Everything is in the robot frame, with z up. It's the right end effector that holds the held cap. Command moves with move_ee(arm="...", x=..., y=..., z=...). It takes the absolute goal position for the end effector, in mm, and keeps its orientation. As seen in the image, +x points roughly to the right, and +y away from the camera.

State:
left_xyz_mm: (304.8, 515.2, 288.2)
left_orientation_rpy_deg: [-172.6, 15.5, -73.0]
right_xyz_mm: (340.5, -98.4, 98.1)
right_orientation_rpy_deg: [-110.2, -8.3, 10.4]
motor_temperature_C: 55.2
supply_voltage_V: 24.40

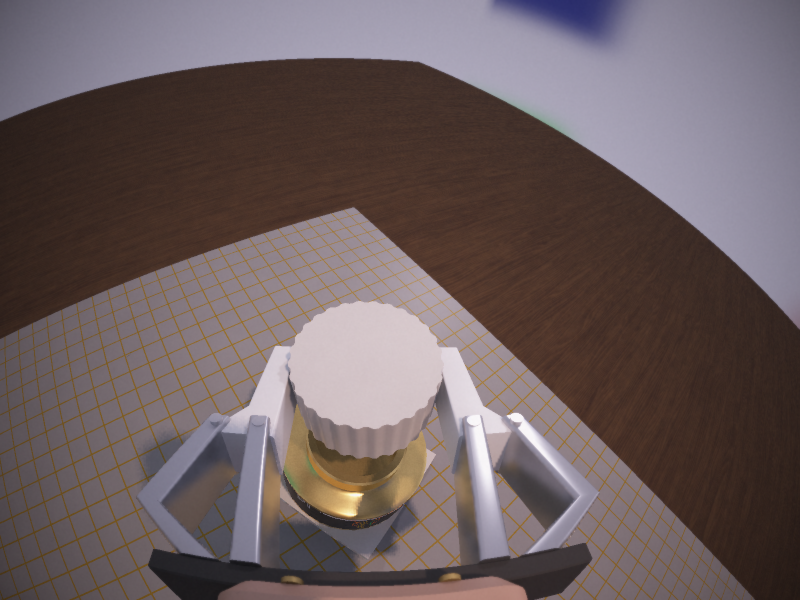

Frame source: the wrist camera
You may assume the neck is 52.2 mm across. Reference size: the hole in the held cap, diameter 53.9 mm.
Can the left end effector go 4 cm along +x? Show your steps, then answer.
Now at (304.8, 515.2, 288.2)
Move by (40.0, 0.0, 0.0)
x: 304.8 + 40.0 = 344.8
y: 515.2 + 0.0 = 515.2
z: 288.2 + 0.0 = 288.2
Answer: move_ee(arm="left", x=344.8, y=515.2, z=288.2)
